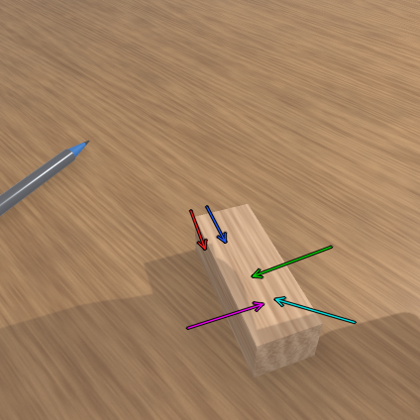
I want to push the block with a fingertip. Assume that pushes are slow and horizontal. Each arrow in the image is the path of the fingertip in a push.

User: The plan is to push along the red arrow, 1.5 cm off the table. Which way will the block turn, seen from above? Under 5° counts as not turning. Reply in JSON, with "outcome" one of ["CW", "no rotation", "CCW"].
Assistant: {"outcome": "CCW"}
